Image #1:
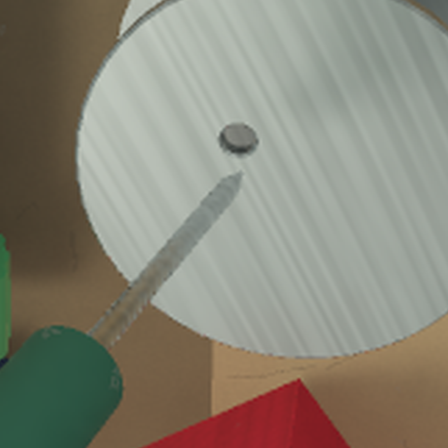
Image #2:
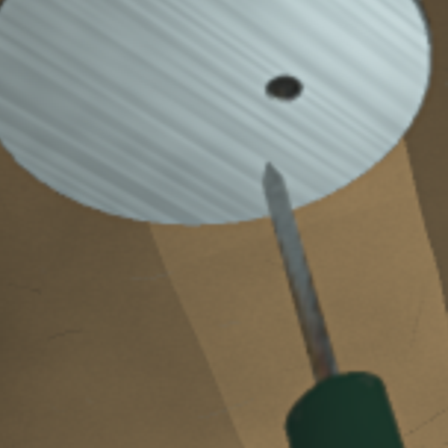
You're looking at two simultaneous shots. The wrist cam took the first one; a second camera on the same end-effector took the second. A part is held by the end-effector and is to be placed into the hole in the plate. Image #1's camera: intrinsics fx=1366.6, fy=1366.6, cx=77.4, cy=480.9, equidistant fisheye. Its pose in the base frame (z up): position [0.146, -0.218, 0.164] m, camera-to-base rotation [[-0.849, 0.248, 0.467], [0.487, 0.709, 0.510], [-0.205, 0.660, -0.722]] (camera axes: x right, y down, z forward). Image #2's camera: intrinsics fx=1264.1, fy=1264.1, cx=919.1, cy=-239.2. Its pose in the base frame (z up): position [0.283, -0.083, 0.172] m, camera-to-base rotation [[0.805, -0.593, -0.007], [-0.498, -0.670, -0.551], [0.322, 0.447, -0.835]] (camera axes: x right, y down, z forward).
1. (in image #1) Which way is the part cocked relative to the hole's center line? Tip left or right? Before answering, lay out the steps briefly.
Tip at (241, 172)
30 mm back along its center line: (118, 318)
If it were straight, that would be at (203, 339)
The difference has a component of 88.1 px left
At about 11.54 px/mm, that's 88.1 / 11.54 = 7.6 mm
Its back end leans asin(7.6 / 30) = 15° that way, so its tip points right
Final answer: right

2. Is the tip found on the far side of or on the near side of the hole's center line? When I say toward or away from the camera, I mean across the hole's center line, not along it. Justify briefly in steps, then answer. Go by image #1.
Image #1: tip at (241, 172), hole at (238, 140)
Image #2: tip at (267, 163), hole at (283, 88)
Let g be the gap along the axis, d the offset away from image #1's camera, and s the offset to the right in image #1
s ≈ 1.1 mm
In image #1 it looks 3.2 mm out along the axis: 0.47 g + 0.88 d - 0.01 s = 3.2
In image #2 it looks 8.8 mm out along the axis: 0.64 g - 0.75 d + 0.17 s = 8.8
Solving: g = 10.9 mm, d = -2.2 mm
Final answer: near side
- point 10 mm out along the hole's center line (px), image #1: (228, 184)
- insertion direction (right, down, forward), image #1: [0.20, -0.66, 0.72]
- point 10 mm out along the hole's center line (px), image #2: (276, 143)
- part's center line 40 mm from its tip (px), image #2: (338, 417)
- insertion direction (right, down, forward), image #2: [-0.32, -0.45, 0.83]
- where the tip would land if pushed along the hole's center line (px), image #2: (276, 103)
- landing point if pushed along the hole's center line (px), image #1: (251, 126)
